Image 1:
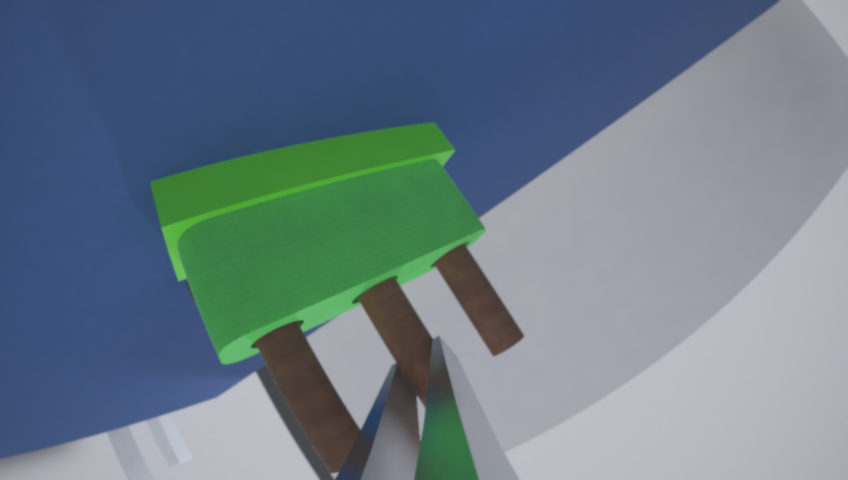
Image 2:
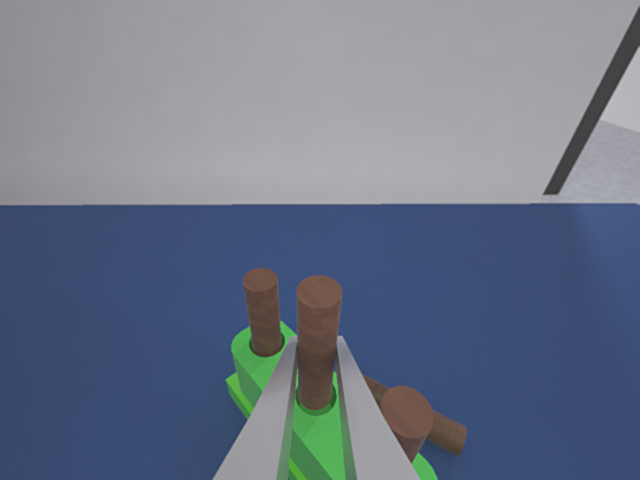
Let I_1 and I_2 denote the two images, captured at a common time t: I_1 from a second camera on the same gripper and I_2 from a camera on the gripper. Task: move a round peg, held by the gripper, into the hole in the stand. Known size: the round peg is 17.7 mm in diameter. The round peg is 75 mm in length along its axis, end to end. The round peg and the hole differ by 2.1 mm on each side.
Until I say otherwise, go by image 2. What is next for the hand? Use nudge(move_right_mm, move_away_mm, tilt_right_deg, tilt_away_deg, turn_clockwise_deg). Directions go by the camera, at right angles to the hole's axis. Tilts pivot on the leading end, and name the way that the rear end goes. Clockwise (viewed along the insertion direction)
nudge(0.7, -0.5, 0, 0, 0)
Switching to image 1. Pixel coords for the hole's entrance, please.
[375, 290]
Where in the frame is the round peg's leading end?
[377, 289]
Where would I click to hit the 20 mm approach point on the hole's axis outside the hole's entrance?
[400, 332]
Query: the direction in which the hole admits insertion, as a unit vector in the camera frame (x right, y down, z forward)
[-0.53, -0.82, 0.22]
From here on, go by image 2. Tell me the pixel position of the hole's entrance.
[316, 394]
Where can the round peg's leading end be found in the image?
[314, 393]
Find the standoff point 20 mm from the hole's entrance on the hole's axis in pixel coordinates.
[317, 373]
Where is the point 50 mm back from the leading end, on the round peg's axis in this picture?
[317, 332]
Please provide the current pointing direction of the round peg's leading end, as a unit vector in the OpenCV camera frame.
[-0.03, 0.81, 0.59]
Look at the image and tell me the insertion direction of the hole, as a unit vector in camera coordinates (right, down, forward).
[-0.03, 0.81, 0.59]
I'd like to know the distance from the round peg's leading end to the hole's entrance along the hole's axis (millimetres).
0.2 mm
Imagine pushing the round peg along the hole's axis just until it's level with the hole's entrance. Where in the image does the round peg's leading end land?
[314, 393]
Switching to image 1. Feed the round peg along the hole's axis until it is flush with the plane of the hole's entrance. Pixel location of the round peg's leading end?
[377, 289]
